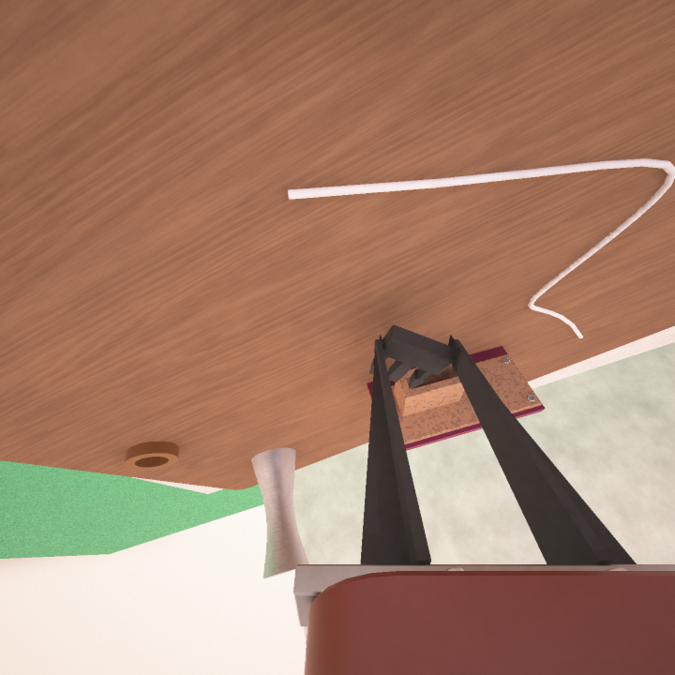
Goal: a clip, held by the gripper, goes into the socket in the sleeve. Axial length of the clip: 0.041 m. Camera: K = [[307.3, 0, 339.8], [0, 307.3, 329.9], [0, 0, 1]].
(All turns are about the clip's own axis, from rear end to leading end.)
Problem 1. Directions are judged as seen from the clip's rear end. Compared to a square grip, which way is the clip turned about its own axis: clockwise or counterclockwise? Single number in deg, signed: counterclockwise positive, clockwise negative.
-14

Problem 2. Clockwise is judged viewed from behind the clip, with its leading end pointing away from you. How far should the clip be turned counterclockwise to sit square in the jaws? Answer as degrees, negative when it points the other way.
14

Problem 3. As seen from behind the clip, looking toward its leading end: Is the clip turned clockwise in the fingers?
Yes
